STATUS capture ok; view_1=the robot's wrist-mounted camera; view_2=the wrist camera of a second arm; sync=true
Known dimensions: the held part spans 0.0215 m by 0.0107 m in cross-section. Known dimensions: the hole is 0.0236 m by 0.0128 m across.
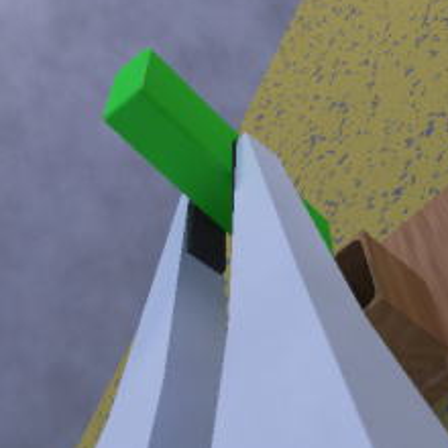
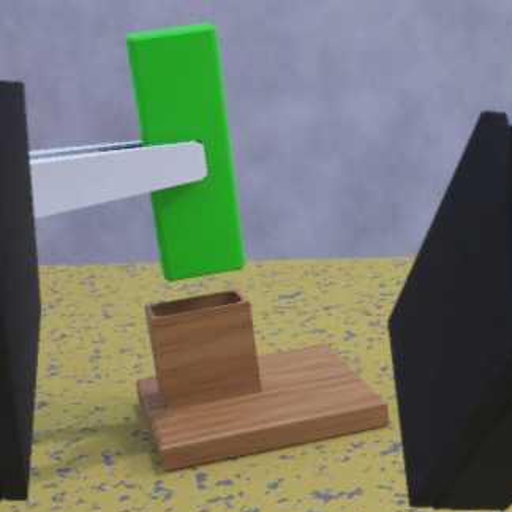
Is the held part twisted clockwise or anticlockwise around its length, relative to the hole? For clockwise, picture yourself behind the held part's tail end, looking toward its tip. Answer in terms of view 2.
clockwise
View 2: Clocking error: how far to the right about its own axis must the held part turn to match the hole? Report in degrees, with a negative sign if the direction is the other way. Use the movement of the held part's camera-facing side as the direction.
2
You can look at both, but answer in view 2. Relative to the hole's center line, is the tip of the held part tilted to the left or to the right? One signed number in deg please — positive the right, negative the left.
0
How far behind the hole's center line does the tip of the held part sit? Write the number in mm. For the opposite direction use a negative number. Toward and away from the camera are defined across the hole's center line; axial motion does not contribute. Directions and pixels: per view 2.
2.3
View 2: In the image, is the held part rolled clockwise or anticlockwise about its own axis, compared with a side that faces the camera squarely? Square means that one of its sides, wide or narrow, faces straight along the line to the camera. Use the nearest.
anticlockwise
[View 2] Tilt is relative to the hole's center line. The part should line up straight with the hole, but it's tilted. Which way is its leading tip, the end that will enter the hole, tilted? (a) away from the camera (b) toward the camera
a
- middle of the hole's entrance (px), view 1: (347, 281)
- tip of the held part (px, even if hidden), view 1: (315, 258)
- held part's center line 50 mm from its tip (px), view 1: (163, 116)
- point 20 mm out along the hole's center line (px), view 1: (287, 235)
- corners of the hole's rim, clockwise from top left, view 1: (320, 267), (359, 235), (377, 297), (334, 331)
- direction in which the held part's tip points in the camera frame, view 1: [0.66, 0.68, 0.30]
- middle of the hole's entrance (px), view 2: (196, 303)
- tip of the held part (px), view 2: (203, 269)
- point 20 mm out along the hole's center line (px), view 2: (184, 229)
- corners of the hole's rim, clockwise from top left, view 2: (149, 305), (234, 290), (244, 301), (155, 318)
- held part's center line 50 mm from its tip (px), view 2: (176, 76)
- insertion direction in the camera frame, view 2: [0.13, 0.93, 0.34]
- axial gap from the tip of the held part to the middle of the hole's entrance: 8.2 mm
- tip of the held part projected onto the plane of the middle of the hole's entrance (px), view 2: (208, 299)
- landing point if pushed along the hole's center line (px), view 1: (339, 276)
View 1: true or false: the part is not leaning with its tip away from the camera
false
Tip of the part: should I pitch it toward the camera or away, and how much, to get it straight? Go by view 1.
Toward, 2°
